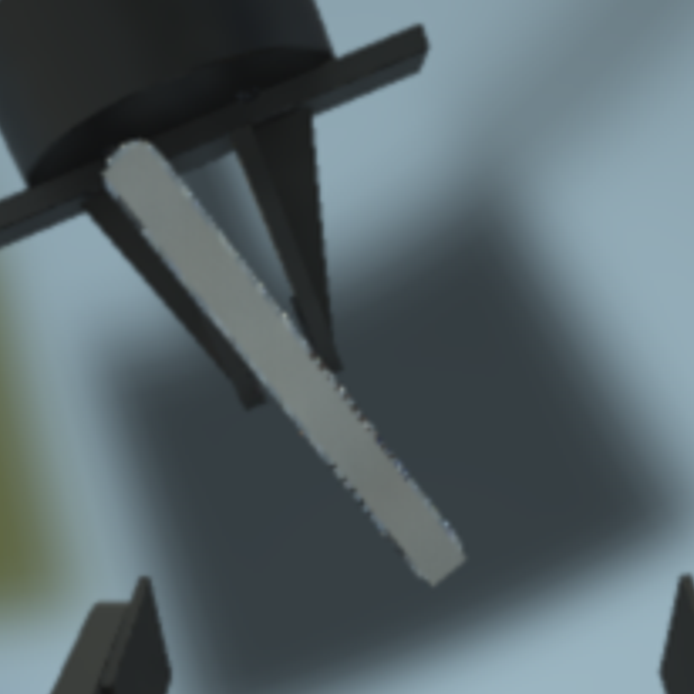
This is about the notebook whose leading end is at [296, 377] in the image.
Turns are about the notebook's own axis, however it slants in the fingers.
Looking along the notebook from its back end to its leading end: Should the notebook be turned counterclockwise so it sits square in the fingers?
Yes

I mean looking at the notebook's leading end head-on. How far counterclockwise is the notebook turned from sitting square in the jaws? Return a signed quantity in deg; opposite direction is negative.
16
